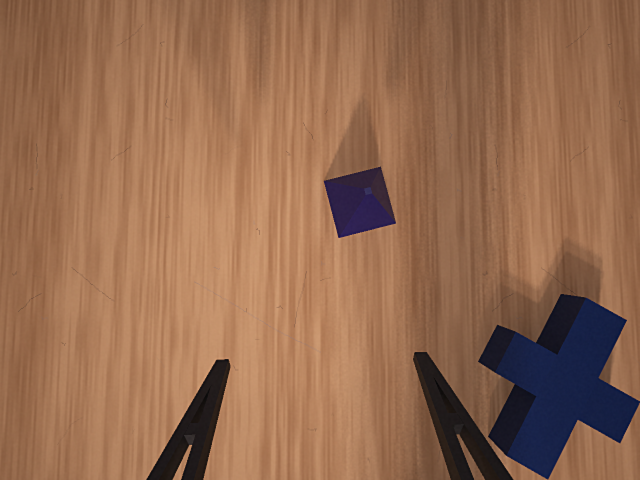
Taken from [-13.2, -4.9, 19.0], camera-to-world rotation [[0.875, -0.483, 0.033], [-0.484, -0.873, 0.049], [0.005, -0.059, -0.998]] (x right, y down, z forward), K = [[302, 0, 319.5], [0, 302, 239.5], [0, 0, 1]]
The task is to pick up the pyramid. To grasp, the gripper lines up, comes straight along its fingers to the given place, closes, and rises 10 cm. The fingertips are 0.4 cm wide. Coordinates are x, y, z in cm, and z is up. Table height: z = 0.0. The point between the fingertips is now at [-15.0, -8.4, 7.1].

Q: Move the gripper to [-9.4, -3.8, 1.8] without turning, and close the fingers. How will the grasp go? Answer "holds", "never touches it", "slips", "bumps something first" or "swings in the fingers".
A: slips

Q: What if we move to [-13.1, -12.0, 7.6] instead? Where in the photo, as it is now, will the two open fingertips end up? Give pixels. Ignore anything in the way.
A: [318, 429] and [512, 422]

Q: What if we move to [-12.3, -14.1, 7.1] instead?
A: [363, 460] and [550, 453]

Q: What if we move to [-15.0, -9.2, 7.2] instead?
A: [238, 382] and [425, 375]

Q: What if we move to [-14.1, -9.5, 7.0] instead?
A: [265, 375] and [449, 368]

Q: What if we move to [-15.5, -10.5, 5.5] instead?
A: [254, 399] and [418, 393]

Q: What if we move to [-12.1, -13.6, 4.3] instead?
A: [354, 411] and [505, 405]

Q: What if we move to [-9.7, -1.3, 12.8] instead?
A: [217, 35] and [547, 25]

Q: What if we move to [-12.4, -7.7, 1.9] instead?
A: [292, 297] and [418, 292]
